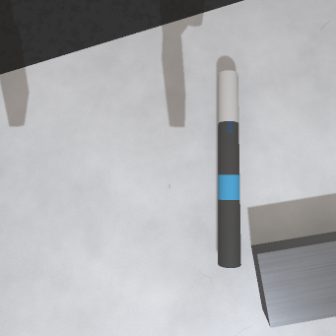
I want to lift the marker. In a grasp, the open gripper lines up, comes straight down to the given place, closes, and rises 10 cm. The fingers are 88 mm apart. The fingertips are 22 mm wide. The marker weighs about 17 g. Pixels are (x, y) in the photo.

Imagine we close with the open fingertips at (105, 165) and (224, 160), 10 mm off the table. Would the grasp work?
No.
